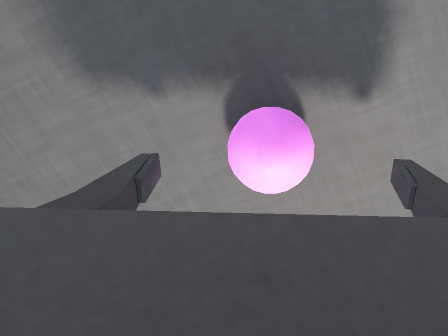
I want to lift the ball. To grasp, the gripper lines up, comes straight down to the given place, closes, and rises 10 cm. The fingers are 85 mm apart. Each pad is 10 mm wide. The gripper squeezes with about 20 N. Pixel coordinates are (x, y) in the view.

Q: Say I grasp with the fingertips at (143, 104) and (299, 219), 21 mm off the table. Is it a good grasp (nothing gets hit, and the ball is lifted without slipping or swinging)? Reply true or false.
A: false
